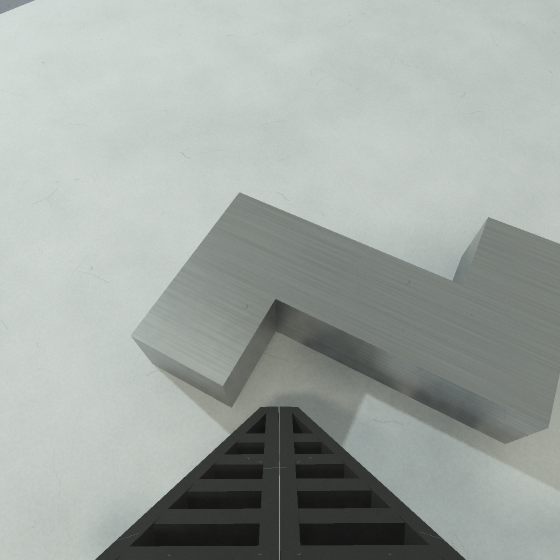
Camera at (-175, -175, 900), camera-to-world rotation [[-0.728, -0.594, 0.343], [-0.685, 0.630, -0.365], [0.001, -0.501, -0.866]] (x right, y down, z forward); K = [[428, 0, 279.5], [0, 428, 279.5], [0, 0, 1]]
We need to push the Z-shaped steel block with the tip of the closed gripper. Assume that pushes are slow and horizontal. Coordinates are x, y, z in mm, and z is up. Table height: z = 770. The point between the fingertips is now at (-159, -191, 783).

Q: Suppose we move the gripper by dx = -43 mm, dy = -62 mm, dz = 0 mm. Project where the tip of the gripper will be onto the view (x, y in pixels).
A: (541, 367)

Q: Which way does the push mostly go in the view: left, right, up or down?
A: right

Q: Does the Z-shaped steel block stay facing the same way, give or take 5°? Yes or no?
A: No
